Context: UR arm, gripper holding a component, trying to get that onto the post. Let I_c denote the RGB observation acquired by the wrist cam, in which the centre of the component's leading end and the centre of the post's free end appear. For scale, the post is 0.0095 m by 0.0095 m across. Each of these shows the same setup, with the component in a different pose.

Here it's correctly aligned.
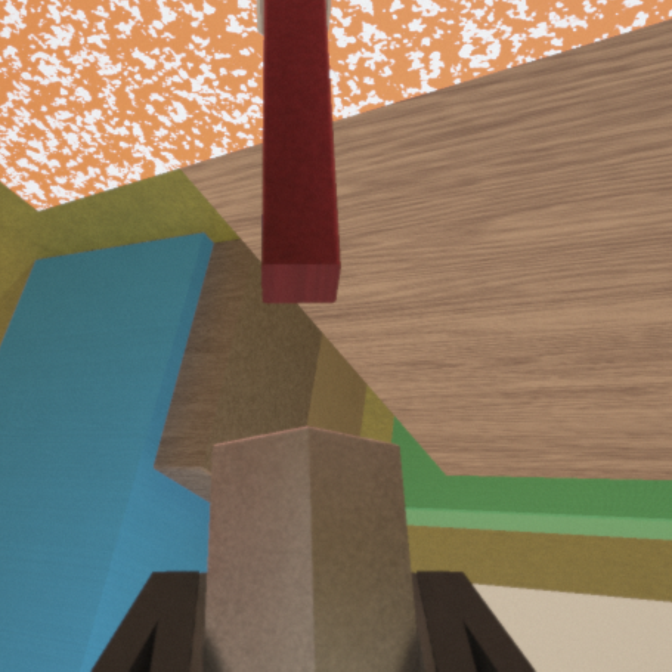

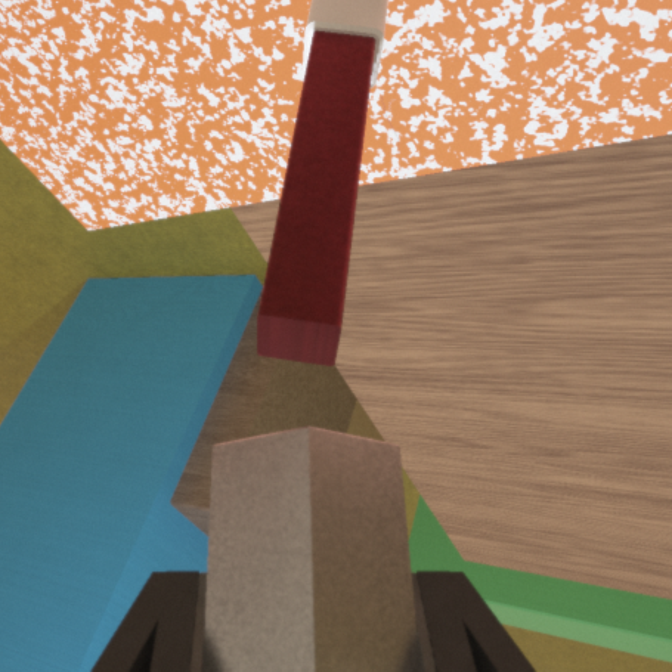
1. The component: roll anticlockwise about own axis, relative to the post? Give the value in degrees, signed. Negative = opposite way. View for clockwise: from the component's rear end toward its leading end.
1
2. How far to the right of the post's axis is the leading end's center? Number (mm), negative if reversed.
2.7
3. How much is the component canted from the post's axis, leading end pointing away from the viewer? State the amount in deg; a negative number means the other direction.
-3
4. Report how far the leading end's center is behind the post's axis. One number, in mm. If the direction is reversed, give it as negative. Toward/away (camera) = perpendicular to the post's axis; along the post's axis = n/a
2.5
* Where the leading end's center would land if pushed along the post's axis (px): (318, 355)
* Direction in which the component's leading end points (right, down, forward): [0.00, -0.85, 0.52]

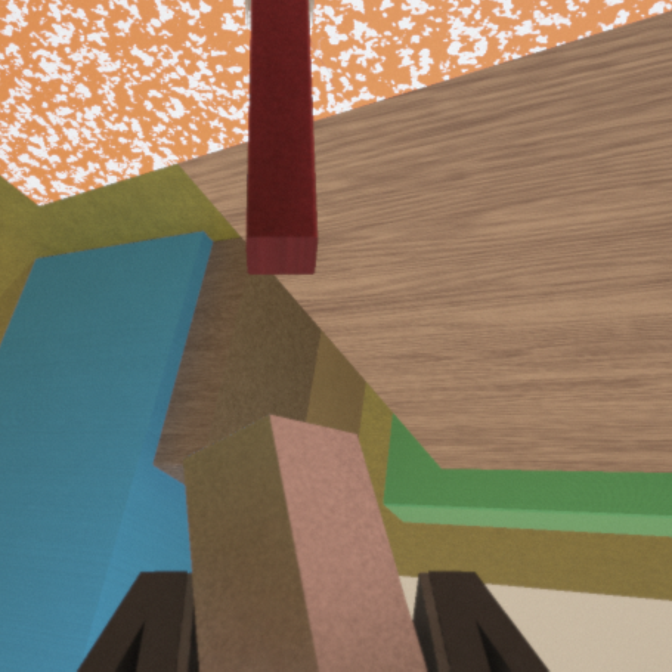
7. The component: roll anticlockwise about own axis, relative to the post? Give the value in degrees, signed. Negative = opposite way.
0
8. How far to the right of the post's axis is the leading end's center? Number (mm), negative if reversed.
-1.3
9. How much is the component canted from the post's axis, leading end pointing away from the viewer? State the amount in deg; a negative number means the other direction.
18
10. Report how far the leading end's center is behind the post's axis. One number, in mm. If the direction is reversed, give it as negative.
-1.0
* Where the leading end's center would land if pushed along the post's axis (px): (271, 252)
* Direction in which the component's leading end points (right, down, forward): [-0.15, -0.65, 0.75]

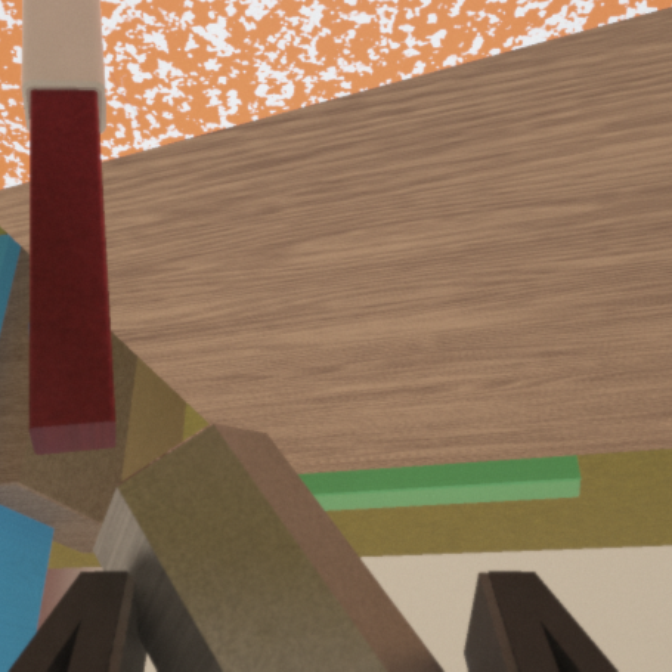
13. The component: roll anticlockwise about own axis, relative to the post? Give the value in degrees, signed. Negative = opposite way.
-17
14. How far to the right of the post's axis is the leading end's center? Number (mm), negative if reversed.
11.5
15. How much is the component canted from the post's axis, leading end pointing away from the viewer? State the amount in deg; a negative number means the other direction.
13
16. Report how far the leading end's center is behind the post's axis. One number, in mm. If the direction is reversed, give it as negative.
-5.0
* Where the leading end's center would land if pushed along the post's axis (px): (174, 413)
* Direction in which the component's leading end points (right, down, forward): [-0.56, -0.64, 0.53]

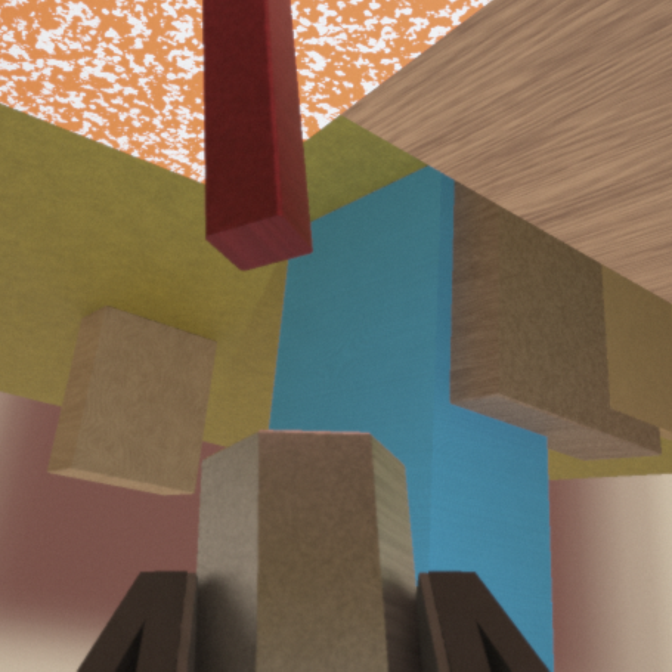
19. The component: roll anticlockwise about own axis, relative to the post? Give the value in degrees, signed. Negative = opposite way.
1
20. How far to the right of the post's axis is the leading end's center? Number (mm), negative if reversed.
3.4
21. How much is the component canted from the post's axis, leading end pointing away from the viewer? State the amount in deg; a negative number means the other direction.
4
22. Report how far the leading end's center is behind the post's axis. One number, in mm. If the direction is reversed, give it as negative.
7.8
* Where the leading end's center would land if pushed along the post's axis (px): (290, 274)
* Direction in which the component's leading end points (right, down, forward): [0.00, -0.85, 0.52]
